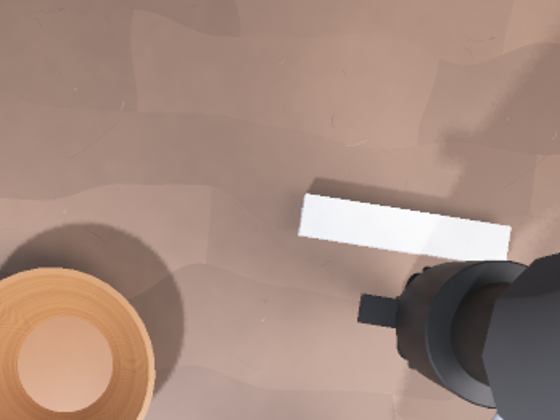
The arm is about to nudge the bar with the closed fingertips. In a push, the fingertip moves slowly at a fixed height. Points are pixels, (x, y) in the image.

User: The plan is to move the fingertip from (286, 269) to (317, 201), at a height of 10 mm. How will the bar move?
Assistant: It slides, and turns clockwise by about 20° (seen from above).

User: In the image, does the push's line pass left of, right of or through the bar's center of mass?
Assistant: Left of it

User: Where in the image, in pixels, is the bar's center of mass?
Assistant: (402, 231)
